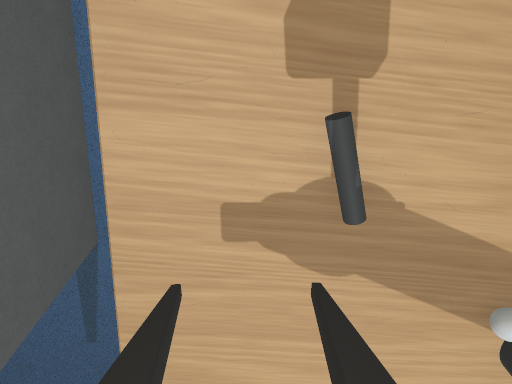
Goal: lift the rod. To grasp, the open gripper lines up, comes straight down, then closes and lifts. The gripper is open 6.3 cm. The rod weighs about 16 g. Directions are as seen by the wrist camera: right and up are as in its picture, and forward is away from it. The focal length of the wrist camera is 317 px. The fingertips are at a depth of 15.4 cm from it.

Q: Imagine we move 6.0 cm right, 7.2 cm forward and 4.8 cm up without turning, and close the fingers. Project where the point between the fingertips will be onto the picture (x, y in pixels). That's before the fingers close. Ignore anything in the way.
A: (334, 190)

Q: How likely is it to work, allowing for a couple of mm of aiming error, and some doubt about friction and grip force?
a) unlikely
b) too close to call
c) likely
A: c

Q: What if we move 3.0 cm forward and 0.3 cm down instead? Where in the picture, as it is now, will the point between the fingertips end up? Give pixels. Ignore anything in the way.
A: (248, 277)

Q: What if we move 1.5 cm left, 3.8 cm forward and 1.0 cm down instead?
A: (223, 285)

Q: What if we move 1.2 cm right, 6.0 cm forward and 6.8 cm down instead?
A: (266, 363)

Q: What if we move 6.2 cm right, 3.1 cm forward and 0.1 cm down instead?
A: (355, 275)

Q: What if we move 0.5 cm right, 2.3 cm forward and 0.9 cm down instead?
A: (257, 293)

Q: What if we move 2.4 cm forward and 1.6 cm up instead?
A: (247, 247)

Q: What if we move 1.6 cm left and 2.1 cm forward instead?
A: (218, 277)
